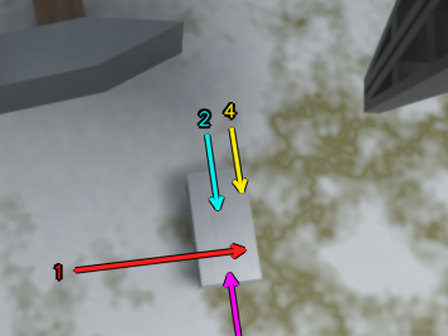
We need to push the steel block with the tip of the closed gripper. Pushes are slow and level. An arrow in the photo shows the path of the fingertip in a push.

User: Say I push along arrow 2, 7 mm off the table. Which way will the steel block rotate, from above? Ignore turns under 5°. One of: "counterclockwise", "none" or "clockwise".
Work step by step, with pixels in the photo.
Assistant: The push goes from (207, 135) to (217, 208).
In the photo, it goes mostly down.
The center of mass is at (221, 229).
The push's line passes through the center of mass.
Pushing down, through the center of mass, slides it with almost no turn.
Answer: none
